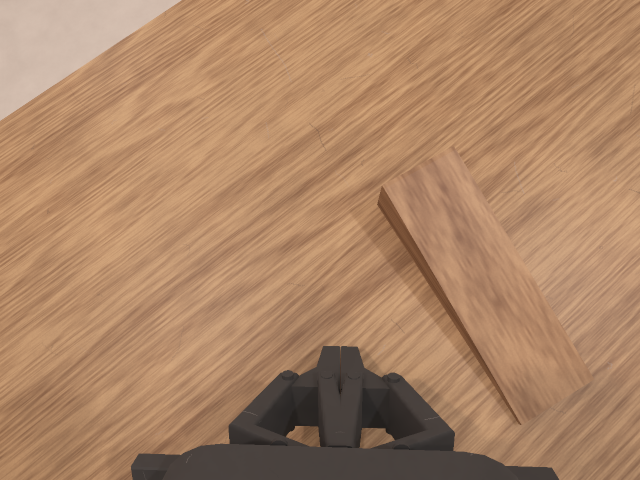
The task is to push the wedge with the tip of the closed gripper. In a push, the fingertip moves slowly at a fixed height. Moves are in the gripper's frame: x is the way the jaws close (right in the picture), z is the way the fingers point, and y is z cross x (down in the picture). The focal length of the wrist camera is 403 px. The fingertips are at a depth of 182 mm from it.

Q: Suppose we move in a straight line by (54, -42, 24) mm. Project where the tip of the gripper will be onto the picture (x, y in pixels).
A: (453, 260)

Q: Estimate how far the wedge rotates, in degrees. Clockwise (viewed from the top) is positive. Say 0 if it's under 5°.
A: 0
